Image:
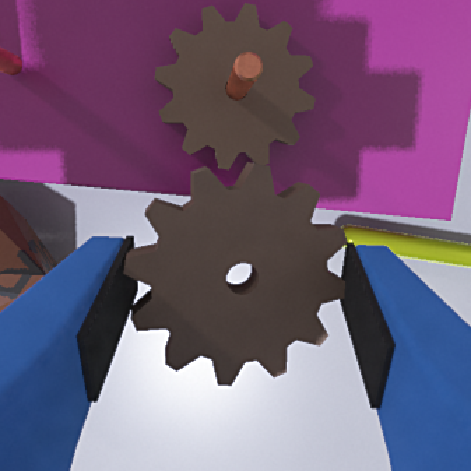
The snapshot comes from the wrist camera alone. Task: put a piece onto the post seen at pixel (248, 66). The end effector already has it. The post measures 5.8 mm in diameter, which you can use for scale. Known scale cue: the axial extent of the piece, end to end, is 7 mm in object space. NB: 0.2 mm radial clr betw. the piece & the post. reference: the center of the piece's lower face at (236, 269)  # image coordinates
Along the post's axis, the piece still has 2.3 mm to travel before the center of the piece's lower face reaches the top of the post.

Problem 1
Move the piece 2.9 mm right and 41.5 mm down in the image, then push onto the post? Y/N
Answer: No. That move goes the wrong way. Swing the piece's top 5.5° left, pivoting on its bottom. Shift the piece 2.9 mm right and 41.5 mm up in the image. Then guide it straight on.
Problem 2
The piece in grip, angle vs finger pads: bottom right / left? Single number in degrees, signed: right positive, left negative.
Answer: -10.4
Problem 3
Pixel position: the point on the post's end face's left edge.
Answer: (237, 66)
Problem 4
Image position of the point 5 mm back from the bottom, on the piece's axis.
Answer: (240, 275)
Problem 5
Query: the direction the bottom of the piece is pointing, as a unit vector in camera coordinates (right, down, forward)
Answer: [-0.20, -0.17, 0.97]
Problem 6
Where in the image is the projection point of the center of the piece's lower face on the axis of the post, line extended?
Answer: (250, 64)
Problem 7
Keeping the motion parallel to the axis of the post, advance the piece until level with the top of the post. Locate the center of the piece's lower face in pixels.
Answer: (235, 266)
